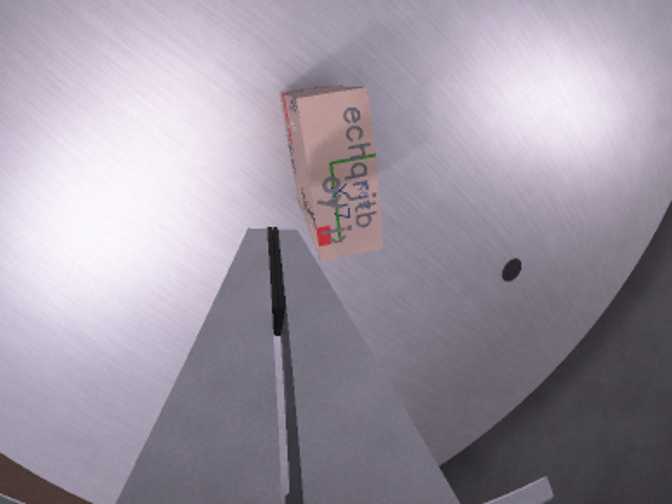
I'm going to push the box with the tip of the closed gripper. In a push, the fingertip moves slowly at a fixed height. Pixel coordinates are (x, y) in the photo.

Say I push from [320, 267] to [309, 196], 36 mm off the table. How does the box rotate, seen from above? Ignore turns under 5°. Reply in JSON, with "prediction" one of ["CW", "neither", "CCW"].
{"prediction": "CW"}
